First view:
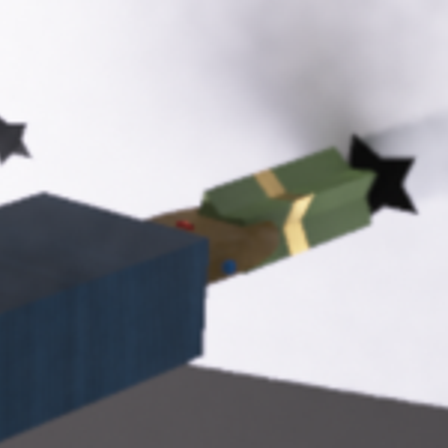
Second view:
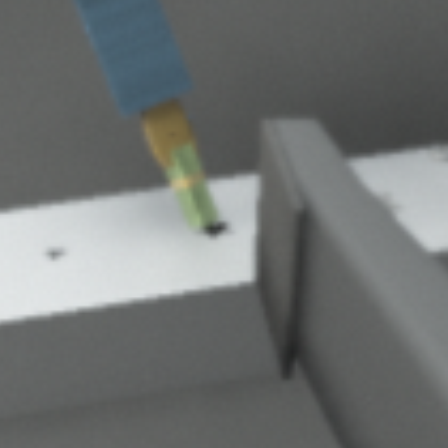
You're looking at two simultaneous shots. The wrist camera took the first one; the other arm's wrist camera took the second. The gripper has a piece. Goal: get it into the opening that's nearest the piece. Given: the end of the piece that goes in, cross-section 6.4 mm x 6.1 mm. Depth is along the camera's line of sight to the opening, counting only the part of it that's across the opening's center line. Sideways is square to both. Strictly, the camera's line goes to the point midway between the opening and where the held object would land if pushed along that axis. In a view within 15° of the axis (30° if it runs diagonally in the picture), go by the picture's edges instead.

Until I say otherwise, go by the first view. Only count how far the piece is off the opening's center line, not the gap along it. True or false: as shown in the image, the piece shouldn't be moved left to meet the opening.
True
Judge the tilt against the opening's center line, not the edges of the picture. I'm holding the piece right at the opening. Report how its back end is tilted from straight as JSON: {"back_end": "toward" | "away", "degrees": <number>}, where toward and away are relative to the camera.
{"back_end": "toward", "degrees": 6.7}
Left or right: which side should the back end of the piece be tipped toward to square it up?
Right
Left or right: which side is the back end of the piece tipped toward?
Left
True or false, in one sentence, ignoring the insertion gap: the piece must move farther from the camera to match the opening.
False, it must not move farther from the camera.
